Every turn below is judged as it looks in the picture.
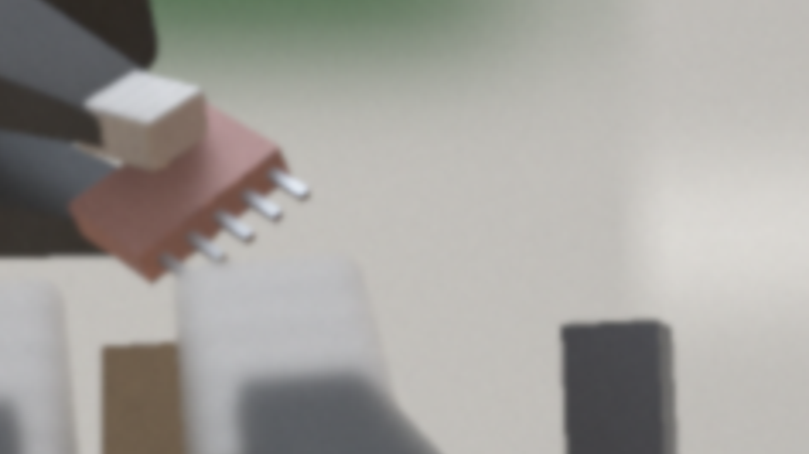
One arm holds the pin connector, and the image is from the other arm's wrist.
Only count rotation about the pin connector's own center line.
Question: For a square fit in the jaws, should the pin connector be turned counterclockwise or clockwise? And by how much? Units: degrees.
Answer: 18° clockwise
